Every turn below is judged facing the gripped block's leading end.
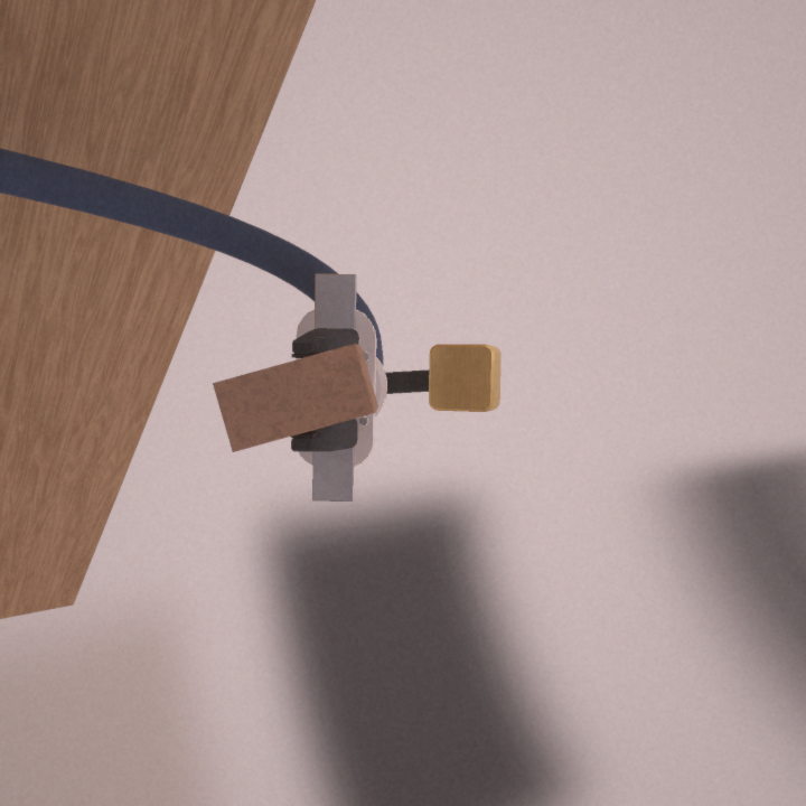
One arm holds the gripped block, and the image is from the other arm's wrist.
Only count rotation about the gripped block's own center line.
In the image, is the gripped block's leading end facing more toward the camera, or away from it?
toward
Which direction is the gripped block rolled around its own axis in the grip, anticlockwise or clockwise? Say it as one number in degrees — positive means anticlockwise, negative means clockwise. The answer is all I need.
17
